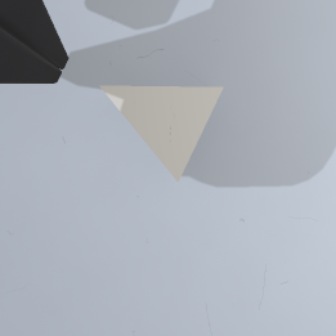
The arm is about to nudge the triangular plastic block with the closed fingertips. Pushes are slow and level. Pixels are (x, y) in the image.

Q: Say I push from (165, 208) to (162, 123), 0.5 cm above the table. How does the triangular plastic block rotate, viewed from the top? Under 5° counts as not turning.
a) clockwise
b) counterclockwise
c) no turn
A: b
